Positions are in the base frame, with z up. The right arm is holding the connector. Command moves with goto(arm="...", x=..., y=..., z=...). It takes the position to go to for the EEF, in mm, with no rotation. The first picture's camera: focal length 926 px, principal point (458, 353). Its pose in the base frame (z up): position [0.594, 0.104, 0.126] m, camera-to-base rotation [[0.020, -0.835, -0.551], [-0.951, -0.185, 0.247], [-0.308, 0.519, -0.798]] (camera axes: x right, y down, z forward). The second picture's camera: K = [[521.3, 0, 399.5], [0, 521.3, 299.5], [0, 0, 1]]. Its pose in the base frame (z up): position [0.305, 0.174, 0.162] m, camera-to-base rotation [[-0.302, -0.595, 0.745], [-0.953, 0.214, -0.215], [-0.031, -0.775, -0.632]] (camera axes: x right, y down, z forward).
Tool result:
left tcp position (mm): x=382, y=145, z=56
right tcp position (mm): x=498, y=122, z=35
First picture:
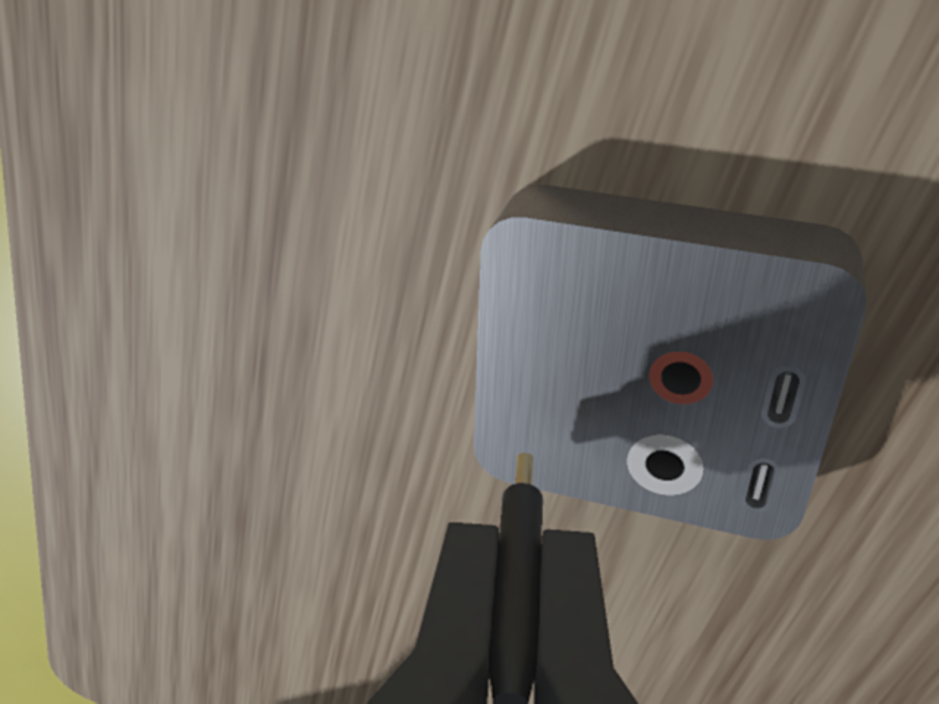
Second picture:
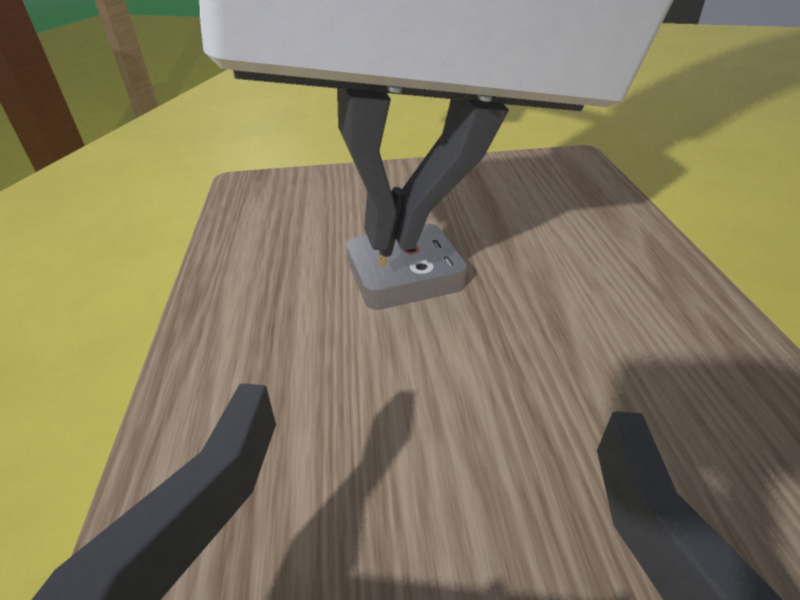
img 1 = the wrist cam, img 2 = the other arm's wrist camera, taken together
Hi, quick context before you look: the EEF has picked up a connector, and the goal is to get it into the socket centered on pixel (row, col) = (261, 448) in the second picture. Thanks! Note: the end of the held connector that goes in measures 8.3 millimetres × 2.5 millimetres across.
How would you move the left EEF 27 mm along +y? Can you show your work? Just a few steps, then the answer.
Now at x=382, y=145, z=56
Move by x=0, y=27, z=0
x: 382 + 0 = 382
y: 145 + 27 = 172
z: 56 + 0 = 56
Answer: goto(arm="left", x=382, y=172, z=56)
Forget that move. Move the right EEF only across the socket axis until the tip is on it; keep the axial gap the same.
goto(arm="right", x=498, y=88, z=35)
